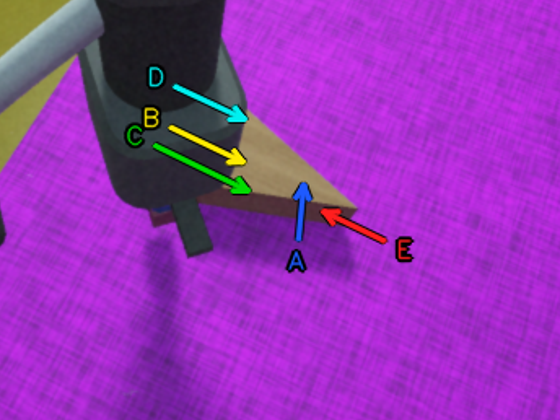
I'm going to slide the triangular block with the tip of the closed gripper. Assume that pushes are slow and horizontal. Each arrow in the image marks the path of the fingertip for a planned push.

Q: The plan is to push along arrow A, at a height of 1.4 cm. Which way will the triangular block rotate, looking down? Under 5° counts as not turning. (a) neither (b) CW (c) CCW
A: c
